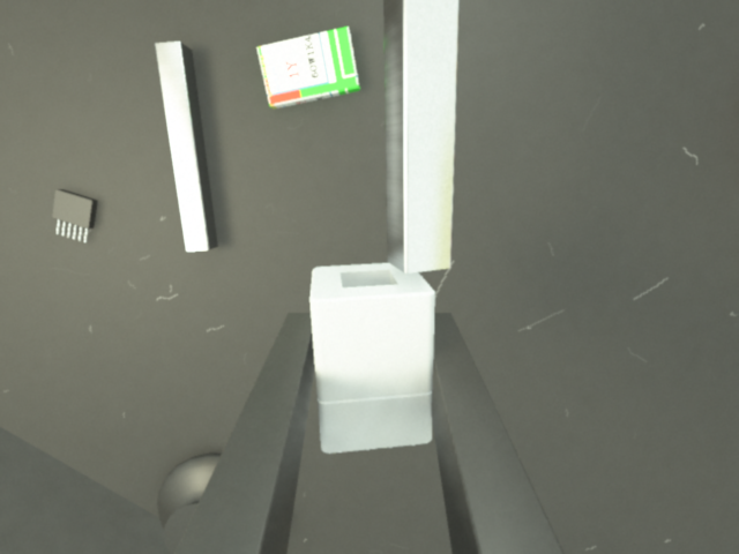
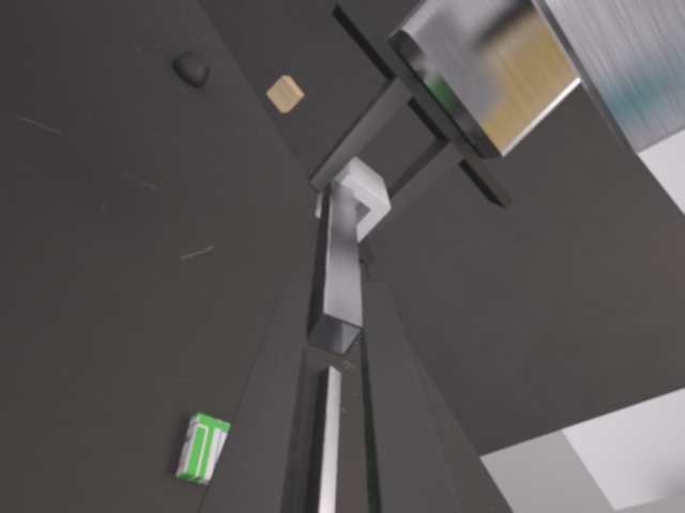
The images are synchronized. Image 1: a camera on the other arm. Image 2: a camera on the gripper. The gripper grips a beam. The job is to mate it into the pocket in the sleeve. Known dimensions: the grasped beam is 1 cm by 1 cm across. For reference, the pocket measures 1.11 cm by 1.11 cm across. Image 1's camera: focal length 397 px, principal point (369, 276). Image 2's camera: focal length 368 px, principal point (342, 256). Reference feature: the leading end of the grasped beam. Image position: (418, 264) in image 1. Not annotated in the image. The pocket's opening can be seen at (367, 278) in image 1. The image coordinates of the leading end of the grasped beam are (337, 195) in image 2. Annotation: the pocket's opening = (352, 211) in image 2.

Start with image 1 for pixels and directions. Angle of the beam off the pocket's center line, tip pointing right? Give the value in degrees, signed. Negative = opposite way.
0
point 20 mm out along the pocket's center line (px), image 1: (364, 180)
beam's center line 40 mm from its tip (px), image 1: (419, 42)
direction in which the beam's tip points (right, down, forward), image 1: [0.03, 0.96, 0.29]
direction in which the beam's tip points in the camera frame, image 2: [0.00, -0.53, 0.85]
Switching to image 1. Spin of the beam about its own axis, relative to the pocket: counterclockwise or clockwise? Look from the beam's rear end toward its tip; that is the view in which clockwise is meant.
counterclockwise
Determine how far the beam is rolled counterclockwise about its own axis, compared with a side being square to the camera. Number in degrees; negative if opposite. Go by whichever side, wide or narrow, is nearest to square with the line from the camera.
25
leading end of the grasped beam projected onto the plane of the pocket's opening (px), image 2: (337, 192)
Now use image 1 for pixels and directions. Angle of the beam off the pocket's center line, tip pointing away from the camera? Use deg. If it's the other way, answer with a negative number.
0
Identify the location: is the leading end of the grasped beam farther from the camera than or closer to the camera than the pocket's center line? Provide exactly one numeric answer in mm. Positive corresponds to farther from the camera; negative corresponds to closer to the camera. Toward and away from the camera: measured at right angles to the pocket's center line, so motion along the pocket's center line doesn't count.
-1.0
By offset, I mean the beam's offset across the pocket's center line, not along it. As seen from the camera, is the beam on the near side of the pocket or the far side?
near
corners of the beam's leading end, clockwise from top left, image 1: (386, 261), (429, 256), (452, 267), (405, 273)
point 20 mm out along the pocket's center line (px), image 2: (354, 234)
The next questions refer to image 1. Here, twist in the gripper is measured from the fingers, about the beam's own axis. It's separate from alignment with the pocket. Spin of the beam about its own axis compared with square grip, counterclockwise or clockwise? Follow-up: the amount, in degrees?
clockwise, 25°
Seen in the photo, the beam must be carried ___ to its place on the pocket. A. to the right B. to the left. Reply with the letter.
B
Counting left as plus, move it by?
10.4 mm
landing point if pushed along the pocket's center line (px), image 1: (417, 278)
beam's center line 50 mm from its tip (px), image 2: (336, 263)
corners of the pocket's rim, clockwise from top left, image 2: (351, 194), (371, 209), (354, 228), (334, 213)
